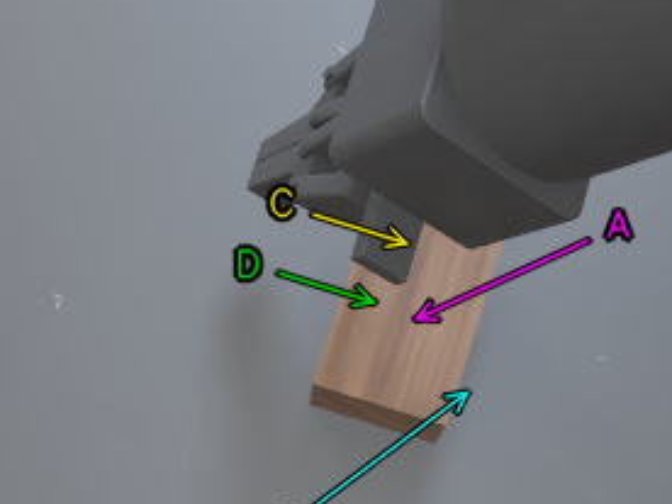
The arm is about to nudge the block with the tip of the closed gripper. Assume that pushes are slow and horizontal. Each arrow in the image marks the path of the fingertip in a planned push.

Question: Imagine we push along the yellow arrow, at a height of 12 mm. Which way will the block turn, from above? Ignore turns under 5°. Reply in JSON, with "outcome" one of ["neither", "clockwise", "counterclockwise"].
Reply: {"outcome": "clockwise"}
